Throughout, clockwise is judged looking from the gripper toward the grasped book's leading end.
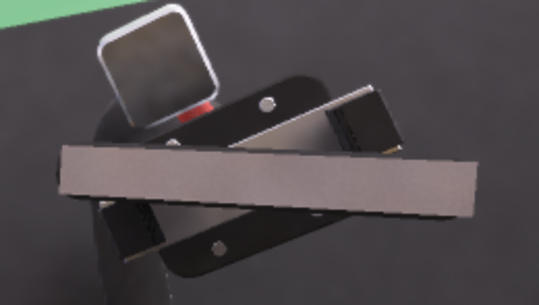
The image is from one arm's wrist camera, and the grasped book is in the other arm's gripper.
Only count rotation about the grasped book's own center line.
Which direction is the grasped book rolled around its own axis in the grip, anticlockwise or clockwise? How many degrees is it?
27 deg anticlockwise
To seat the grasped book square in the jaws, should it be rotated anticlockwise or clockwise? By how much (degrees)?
27 deg clockwise
